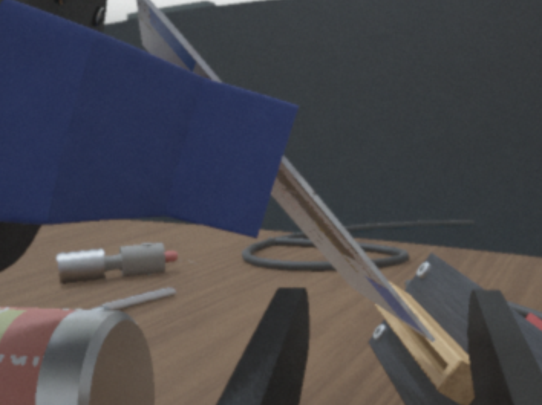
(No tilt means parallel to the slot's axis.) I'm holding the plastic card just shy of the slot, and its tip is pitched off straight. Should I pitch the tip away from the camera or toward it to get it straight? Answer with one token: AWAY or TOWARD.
TOWARD

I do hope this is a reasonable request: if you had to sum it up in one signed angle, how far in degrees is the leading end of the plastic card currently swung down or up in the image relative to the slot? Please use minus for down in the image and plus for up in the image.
-16°

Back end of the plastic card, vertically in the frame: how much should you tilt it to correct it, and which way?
16°, down

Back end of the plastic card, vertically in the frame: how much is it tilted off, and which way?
16°, up

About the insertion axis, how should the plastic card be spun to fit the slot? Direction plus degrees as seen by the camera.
CW 7°

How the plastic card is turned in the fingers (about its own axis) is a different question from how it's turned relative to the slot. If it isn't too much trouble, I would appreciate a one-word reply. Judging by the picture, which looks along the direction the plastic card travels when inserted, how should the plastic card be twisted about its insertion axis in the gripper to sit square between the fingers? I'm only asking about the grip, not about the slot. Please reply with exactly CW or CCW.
CW

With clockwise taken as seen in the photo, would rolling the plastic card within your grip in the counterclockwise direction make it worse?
Yes
